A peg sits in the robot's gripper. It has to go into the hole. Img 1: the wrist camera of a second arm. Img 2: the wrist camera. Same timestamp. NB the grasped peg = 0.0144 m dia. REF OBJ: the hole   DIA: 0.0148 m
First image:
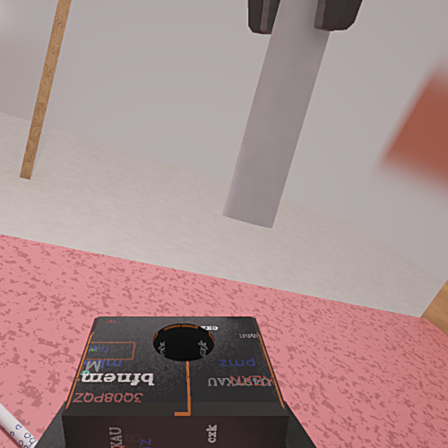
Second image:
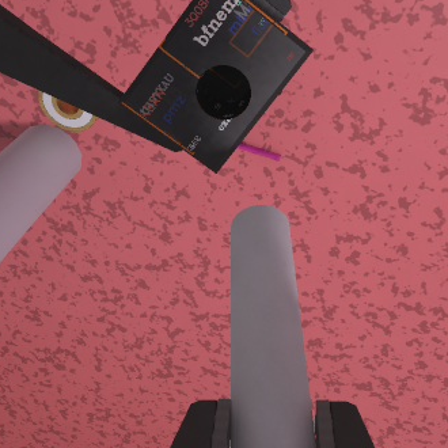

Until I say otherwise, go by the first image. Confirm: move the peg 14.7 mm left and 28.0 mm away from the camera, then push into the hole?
Not yet. That move goes the wrong way. Swing the peg's rear end 12.6° left and 15.1° toward the camera, pivoting on its tip. Move the peg 14.7 mm left and 28.0 mm toward the camera. Then slide it straight in.
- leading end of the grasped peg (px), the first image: (246,221)
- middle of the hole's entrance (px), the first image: (183,341)
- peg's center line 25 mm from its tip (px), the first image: (272,132)
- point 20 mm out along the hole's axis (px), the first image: (184,265)
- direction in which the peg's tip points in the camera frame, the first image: [-0.25, 0.96, 0.15]
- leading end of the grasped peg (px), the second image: (260,227)
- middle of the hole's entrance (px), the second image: (223,92)
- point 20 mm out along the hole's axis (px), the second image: (219,105)
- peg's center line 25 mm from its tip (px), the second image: (264,305)
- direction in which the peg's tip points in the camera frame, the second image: [-0.07, -0.57, 0.82]
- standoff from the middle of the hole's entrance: 21.2 mm
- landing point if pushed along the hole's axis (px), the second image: (259,199)
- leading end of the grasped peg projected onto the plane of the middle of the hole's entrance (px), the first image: (241,287)

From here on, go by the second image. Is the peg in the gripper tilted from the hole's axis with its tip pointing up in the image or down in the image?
up

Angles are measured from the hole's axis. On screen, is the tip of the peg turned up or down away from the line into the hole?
up
